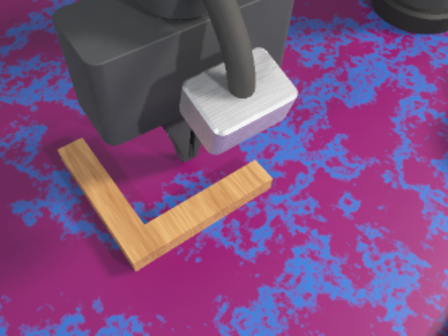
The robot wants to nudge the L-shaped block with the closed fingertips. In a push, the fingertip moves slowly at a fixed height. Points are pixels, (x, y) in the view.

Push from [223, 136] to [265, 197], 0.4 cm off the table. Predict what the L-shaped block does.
It slides, and turns clockwise by about 20° (seen from above).
